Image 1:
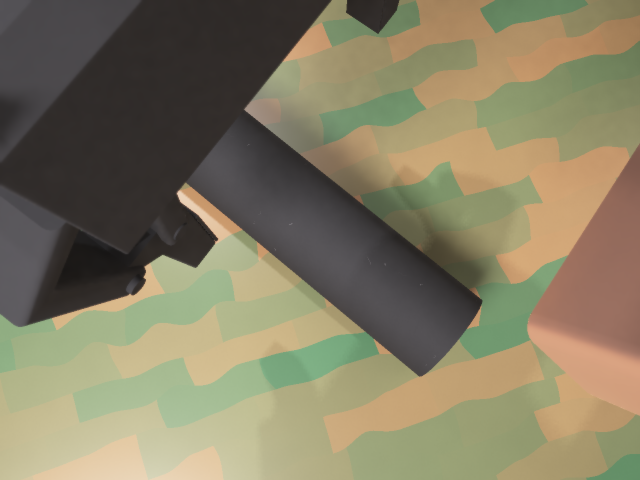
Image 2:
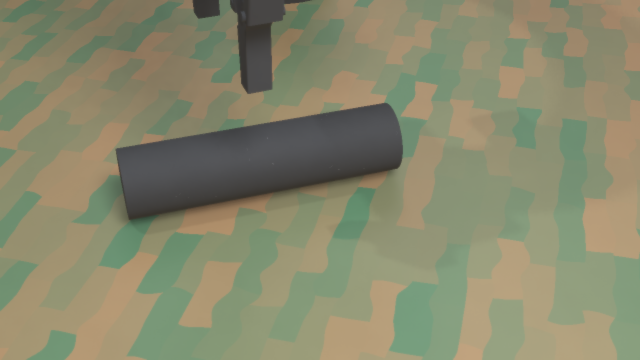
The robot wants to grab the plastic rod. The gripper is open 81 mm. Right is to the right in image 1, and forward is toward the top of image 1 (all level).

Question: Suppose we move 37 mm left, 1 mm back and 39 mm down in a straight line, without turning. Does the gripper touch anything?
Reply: No
